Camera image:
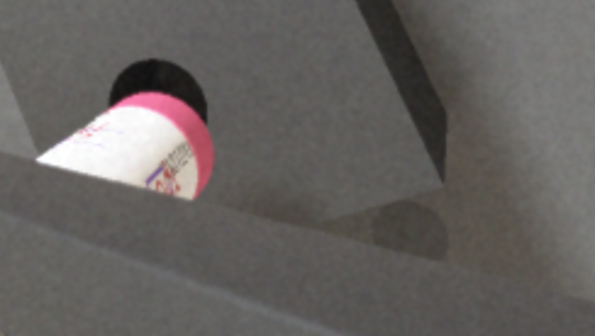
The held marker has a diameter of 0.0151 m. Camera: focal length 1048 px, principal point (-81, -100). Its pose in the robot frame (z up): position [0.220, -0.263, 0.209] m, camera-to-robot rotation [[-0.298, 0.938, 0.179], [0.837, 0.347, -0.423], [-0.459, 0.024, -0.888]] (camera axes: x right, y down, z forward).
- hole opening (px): (157, 108)
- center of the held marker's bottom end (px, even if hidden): (157, 148)
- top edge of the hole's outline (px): (157, 58)
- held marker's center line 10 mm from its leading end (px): (137, 166)
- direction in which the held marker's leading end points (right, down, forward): [0.46, -0.02, 0.89]
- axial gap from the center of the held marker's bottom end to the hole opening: 22.9 mm
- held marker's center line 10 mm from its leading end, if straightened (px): (137, 166)
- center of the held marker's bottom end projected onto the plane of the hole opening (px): (196, 112)
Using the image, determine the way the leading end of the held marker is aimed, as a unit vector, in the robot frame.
[0.00, 0.00, -1.00]
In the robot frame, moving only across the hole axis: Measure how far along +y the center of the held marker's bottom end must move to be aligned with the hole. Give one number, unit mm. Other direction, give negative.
-5.7
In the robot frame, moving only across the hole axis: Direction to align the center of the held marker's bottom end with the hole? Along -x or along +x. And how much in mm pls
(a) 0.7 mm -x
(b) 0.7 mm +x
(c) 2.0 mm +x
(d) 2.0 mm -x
c
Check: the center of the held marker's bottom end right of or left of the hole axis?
right
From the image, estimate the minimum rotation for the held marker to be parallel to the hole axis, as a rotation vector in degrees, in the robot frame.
[0, 0, 0]
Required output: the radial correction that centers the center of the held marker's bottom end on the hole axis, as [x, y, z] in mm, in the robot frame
[2.0, -5.7, 0.0]
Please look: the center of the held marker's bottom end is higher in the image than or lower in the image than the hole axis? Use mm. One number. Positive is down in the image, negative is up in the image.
0.1
